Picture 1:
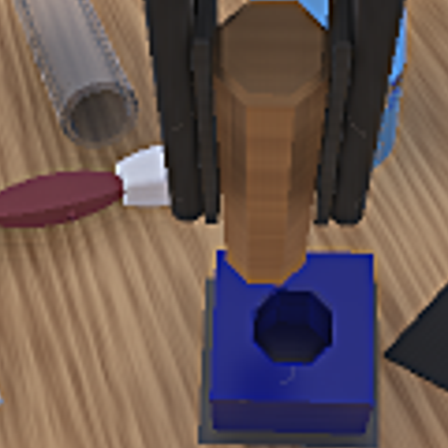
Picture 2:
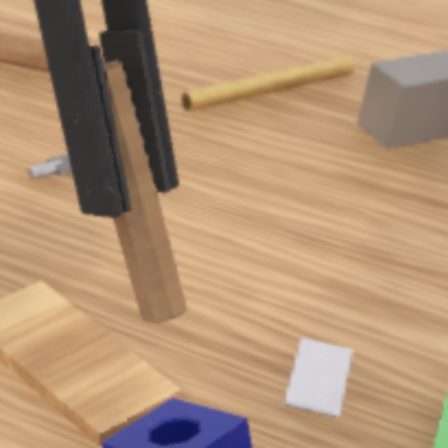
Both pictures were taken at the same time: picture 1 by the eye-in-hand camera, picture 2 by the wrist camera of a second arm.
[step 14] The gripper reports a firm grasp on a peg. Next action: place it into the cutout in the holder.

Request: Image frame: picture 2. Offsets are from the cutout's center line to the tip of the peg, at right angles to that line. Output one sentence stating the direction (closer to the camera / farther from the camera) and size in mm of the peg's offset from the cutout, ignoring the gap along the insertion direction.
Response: The peg is 3 mm farther from the camera.
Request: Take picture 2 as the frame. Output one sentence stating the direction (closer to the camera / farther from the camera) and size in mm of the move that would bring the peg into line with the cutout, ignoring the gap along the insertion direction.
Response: Move it 3 mm closer to the camera.
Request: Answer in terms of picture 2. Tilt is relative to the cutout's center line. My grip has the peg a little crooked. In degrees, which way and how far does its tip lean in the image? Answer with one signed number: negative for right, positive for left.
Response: -4°
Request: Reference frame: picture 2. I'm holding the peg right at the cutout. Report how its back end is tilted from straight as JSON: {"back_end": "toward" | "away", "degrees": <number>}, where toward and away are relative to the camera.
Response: {"back_end": "away", "degrees": 4}
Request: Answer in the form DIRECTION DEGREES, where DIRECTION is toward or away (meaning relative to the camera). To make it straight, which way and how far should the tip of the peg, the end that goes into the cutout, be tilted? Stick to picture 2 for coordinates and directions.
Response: away 4
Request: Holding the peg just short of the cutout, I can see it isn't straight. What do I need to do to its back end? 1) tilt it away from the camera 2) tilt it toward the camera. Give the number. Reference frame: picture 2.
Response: 2
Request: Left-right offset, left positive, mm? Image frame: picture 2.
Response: -4 mm
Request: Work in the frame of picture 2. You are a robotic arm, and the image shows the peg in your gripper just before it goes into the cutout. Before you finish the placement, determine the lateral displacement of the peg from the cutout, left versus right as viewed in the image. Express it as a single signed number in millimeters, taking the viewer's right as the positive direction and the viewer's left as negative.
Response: +4 mm
